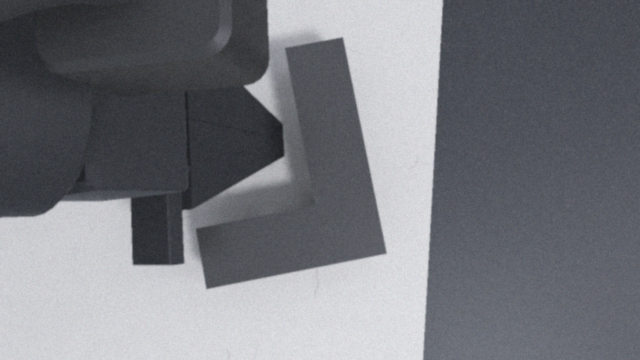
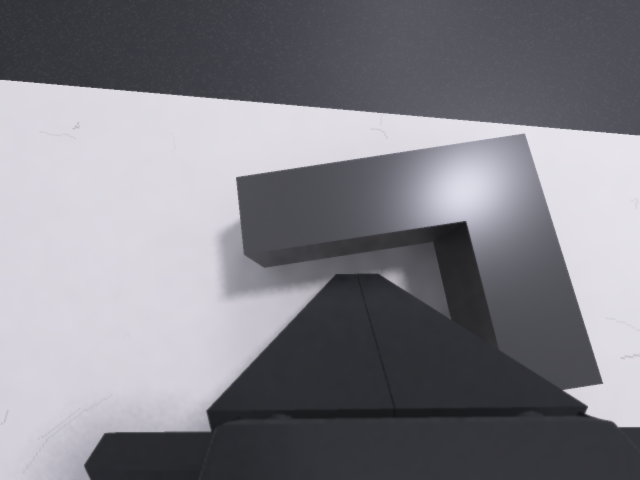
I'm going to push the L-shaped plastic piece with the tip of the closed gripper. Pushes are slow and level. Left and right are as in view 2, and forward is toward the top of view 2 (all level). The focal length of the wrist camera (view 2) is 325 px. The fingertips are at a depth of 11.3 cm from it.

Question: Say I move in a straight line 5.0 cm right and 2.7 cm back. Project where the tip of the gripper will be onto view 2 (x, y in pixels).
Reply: (511, 362)

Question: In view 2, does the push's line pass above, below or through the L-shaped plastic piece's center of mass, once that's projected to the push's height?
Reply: Below it

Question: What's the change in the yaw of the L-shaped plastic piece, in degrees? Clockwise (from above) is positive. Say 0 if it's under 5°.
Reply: -20

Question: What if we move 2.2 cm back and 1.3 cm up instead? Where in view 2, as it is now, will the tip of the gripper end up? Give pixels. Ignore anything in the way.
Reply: (361, 349)

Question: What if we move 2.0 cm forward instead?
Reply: (355, 223)
